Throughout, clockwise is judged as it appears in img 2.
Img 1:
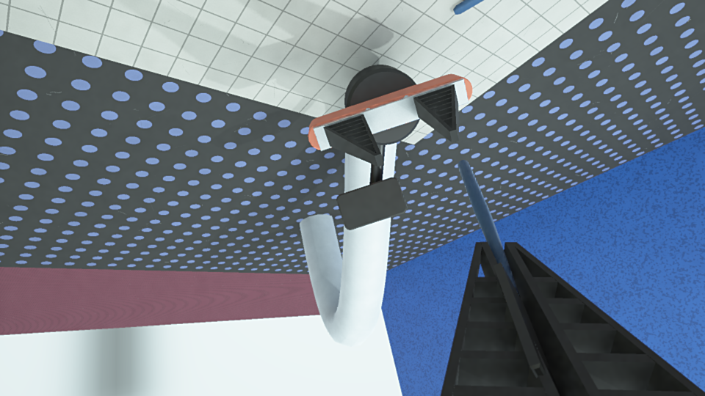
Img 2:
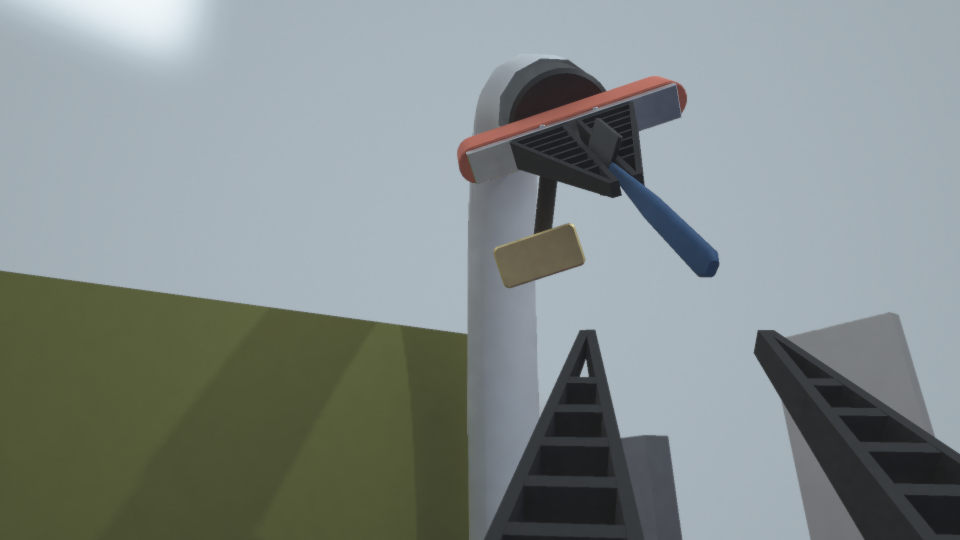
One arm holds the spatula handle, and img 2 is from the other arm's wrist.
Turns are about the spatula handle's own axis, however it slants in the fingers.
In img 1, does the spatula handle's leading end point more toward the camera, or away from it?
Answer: away

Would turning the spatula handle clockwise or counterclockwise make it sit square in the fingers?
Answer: counterclockwise
